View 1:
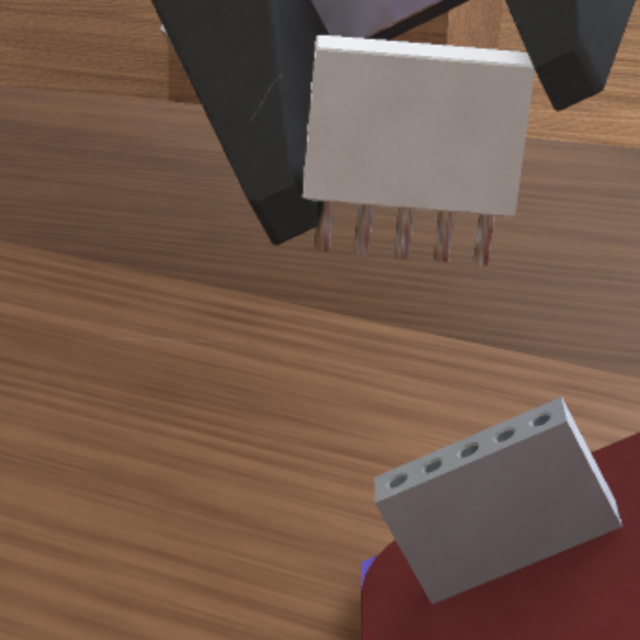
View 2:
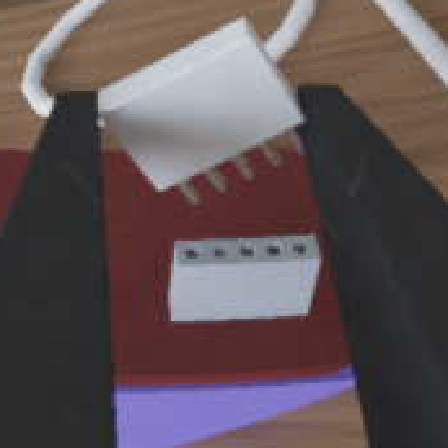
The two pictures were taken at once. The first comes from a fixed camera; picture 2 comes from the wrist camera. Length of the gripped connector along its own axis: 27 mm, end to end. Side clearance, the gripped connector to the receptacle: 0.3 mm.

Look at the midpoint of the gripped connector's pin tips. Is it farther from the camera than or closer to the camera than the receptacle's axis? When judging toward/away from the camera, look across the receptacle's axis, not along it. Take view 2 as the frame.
Closer
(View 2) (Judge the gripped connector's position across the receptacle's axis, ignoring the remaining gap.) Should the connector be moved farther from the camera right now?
Yes
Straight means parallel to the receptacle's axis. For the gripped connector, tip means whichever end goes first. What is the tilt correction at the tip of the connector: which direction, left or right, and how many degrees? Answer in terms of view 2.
Left, 31.1°
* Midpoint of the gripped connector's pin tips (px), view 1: (401, 255)
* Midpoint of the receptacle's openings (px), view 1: (468, 449)
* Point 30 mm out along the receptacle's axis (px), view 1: (363, 256)
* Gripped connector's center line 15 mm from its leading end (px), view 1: (413, 144)
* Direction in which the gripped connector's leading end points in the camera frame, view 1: [-0.07, 0.94, 0.34]
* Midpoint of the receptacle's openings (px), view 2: (247, 250)
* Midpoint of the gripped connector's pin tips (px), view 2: (249, 174)
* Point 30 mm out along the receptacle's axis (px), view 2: (266, 131)
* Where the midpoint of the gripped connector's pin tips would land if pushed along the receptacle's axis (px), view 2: (234, 274)
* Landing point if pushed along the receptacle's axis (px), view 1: (487, 417)
